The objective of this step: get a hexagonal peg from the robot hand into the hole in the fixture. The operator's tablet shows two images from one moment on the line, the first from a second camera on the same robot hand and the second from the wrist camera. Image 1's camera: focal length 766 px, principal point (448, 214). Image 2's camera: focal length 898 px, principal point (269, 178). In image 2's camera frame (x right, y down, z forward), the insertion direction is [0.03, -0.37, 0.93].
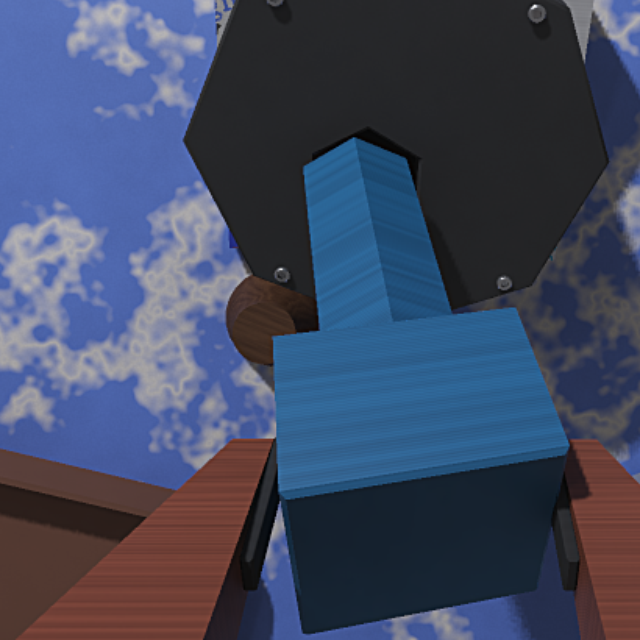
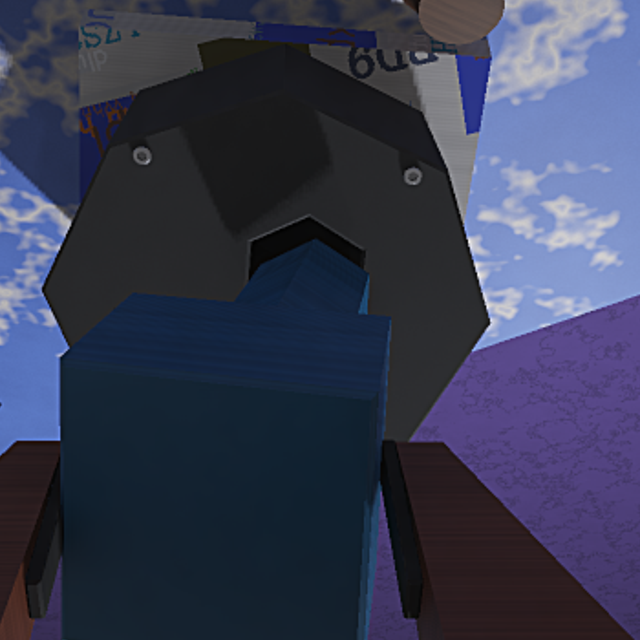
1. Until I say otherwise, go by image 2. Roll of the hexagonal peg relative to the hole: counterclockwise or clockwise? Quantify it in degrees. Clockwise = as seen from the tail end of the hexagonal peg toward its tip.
3 degrees counterclockwise
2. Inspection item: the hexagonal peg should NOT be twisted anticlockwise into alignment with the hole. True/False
True
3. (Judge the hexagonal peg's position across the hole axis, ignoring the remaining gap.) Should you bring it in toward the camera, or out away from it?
In toward the camera
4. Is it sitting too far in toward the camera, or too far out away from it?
Too far out away from it
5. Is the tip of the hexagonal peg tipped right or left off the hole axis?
right
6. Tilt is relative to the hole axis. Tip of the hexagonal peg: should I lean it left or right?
Left.
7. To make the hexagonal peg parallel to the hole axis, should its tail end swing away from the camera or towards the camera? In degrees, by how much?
12 degrees away
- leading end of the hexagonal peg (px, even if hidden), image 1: (355, 184)
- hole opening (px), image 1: (366, 184)
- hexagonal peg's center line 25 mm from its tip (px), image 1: (366, 236)
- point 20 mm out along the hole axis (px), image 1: (363, 213)
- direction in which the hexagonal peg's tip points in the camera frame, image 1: [-0.20, -0.60, 0.77]
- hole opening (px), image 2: (303, 275)
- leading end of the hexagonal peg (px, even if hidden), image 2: (313, 297)
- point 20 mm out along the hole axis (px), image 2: (304, 311)
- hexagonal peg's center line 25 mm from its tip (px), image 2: (300, 327)
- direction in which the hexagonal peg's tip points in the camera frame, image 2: [0.18, -0.17, 0.97]
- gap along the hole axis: 6.7 mm
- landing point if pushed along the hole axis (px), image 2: (313, 286)
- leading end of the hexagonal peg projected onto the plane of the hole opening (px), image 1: (357, 175)
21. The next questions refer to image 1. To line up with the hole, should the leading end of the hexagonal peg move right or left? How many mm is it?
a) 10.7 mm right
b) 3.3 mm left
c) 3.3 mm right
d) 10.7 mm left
c
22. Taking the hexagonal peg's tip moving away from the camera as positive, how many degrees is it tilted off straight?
-10°
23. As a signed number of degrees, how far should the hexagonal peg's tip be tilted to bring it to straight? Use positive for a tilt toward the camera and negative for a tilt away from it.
-10°
